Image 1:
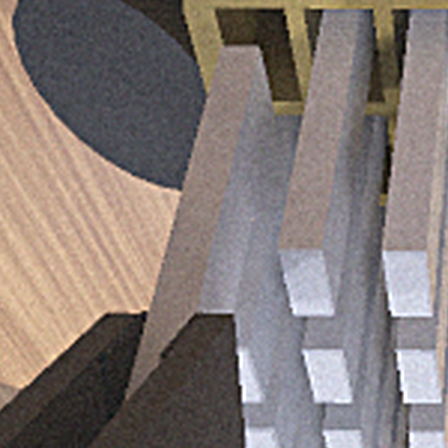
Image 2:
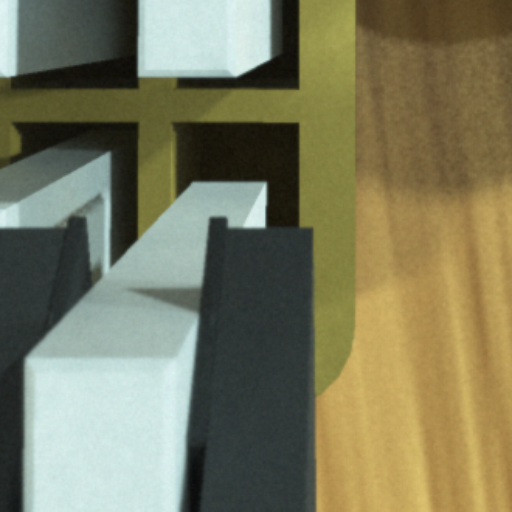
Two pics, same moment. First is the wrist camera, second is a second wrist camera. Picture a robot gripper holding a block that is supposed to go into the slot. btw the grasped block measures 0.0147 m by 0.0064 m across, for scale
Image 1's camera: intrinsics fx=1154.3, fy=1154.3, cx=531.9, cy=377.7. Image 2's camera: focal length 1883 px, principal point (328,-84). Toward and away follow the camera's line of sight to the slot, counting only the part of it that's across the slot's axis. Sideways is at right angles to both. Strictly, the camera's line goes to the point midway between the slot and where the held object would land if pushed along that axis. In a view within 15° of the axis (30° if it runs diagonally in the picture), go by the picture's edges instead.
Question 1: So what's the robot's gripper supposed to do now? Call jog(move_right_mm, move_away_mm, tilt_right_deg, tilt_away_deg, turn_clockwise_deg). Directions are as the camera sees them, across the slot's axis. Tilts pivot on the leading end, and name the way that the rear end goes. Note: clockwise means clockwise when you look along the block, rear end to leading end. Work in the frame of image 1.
jog(0.8, 1.8, 0, 0, 0)
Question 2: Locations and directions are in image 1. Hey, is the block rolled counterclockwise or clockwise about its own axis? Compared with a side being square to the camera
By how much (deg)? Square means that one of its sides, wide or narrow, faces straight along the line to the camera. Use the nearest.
21.2° counterclockwise
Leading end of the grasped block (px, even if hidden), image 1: (249,80)
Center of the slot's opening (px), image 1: (260,56)
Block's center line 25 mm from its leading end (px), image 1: (224,183)
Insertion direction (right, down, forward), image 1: [0.01, -0.80, 0.59]
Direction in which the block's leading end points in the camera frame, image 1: [0.01, -0.80, 0.59]
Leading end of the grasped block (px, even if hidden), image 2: (229,264)
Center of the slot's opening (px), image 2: (234,231)
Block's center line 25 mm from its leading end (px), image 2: (208,307)
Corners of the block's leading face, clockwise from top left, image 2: (199,187), (260,187), (259,342), (198,342)
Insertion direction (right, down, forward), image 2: [0.01, 0.05, 1.00]
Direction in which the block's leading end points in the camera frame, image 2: [0.01, 0.05, 1.00]
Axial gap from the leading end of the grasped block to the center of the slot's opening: 9 mm
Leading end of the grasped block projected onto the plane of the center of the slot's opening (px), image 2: (235,252)
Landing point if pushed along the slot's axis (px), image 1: (257,47)
